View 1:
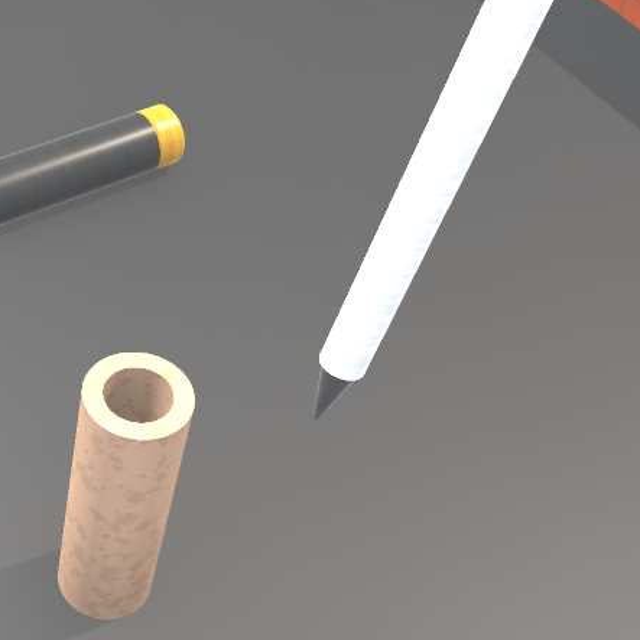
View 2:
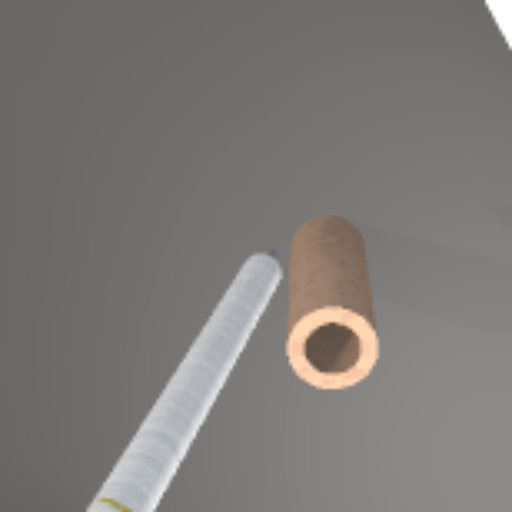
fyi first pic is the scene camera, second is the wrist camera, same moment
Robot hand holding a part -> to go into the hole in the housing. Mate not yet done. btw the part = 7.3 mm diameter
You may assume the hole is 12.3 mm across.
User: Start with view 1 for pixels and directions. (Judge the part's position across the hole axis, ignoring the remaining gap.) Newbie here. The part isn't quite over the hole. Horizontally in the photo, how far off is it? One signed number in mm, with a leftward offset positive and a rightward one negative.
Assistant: -28.9 mm

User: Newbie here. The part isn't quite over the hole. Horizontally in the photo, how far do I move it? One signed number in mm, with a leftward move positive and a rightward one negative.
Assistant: +28.9 mm

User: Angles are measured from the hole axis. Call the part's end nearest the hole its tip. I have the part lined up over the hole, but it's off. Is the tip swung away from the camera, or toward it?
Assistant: Toward the camera.

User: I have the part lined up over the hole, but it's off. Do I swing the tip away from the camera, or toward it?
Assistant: Away from the camera.

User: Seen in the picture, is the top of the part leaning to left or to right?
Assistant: right

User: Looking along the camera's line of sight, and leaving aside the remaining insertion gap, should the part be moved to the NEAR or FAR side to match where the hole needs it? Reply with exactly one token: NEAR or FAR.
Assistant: FAR
